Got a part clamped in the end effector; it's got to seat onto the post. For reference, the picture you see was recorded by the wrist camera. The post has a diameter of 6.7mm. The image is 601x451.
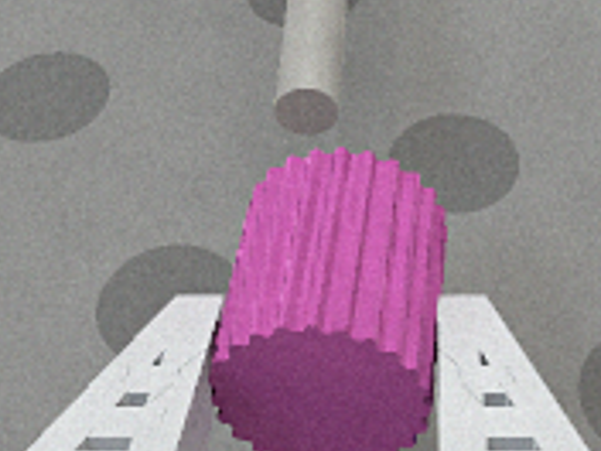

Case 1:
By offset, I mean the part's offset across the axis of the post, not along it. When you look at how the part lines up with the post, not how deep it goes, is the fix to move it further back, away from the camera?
Yes
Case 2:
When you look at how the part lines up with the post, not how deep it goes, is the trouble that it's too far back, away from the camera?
No
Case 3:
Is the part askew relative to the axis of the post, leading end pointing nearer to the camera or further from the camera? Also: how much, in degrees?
further, 1 degree
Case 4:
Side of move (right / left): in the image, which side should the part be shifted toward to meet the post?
Left
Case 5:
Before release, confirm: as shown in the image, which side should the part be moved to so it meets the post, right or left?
Left
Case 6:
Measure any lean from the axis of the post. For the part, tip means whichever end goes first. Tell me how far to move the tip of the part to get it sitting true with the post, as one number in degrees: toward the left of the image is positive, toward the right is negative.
5°
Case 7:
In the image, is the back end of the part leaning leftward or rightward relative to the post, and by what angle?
Leftward, 5°
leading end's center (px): x=347, y=220
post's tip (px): x=306, y=112
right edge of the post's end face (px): x=338, y=114
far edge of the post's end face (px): x=305, y=134
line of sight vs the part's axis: 48 degrees
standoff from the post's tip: 16 mm
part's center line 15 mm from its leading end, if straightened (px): x=339, y=362
